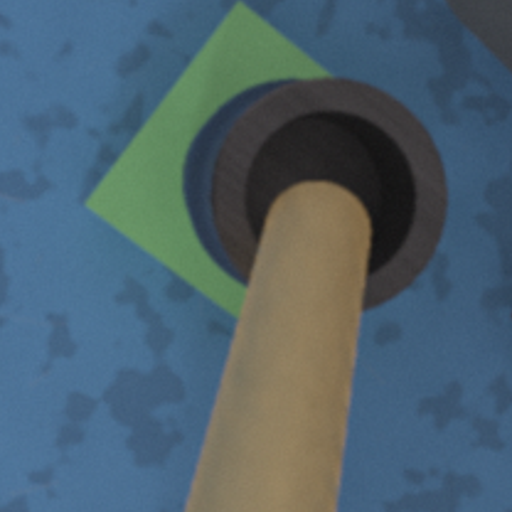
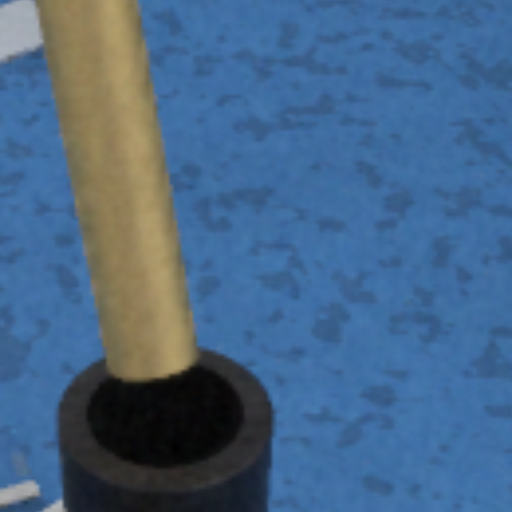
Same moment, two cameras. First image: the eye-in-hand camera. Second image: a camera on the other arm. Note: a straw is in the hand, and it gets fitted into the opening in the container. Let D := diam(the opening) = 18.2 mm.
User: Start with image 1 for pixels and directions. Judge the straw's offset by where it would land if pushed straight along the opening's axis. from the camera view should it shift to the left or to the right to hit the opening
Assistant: to the right
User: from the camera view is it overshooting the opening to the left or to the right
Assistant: to the left
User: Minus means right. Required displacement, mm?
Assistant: -1.9 mm
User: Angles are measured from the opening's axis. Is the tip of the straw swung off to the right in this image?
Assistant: Yes.
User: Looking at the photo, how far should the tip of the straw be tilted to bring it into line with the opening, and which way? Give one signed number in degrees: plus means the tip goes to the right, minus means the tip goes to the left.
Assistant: -9°
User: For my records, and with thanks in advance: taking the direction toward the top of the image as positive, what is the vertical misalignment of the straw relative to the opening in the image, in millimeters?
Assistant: -3.2 mm
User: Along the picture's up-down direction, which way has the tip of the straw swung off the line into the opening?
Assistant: Upward
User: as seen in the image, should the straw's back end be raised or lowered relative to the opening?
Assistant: it should be raised.
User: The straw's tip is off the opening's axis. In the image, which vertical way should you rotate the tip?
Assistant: Down
